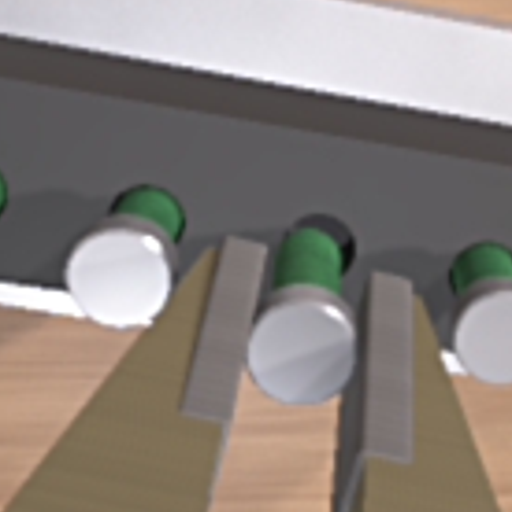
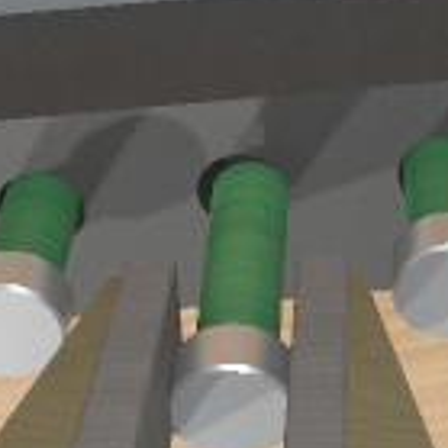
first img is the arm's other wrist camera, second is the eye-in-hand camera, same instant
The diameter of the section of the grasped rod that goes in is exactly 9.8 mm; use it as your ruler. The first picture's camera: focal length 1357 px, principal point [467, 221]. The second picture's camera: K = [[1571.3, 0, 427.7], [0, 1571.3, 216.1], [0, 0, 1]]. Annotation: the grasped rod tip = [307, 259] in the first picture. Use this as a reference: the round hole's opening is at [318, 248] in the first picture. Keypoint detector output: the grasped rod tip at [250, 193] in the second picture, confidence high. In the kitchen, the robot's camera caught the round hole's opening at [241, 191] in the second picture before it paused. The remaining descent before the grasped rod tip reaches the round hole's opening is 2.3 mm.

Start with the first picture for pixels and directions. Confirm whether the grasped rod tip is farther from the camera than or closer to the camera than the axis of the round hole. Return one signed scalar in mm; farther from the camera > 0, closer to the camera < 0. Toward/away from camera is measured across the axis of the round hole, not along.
1.0
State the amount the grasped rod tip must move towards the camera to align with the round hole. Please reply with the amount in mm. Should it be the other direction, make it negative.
1.0
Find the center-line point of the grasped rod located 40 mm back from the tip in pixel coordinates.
[301, 351]
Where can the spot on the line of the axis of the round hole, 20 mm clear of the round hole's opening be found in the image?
[315, 294]
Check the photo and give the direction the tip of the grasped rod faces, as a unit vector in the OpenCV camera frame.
[-0.10, -0.27, 0.96]
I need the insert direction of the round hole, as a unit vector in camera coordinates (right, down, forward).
[-0.08, -0.31, 0.95]
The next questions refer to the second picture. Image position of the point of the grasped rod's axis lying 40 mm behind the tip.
[231, 408]
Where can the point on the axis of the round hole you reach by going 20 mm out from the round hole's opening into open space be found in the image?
[231, 283]
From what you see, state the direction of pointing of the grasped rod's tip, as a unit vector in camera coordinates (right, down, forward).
[-0.04, -0.60, 0.80]
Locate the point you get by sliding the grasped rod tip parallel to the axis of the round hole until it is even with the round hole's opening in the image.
[251, 183]
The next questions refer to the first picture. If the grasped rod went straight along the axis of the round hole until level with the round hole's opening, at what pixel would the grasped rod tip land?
[307, 254]
